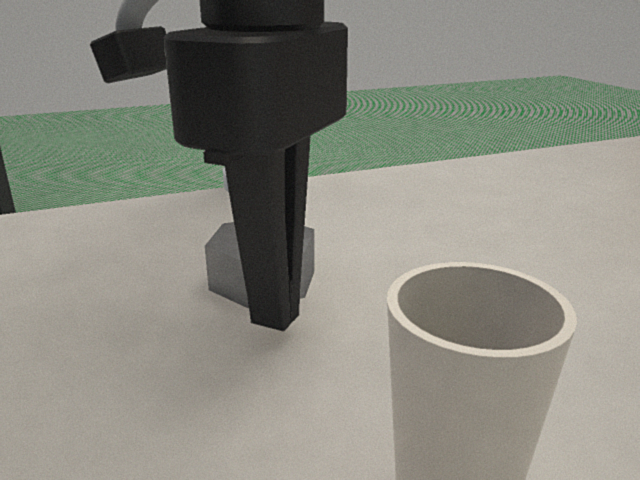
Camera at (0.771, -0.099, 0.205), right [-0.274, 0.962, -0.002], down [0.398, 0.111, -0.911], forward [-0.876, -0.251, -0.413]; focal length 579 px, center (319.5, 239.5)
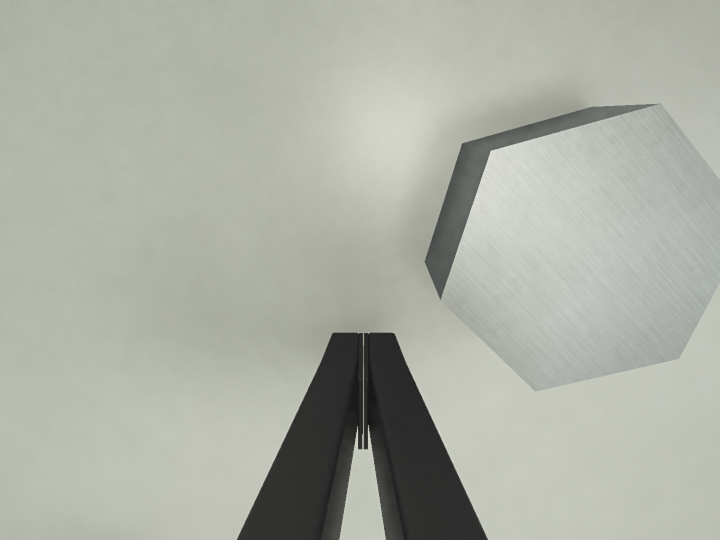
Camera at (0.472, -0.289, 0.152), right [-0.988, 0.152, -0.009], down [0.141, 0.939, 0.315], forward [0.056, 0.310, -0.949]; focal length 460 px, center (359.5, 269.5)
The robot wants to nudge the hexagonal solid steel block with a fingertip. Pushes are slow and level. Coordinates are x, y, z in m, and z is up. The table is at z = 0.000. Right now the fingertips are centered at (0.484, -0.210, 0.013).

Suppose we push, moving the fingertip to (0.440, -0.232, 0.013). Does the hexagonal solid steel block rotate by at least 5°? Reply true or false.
false
